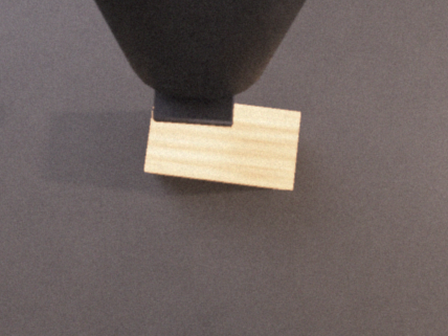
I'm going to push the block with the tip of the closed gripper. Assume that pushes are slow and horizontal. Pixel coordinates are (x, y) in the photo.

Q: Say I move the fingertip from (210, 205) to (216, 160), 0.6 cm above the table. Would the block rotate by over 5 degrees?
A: No.
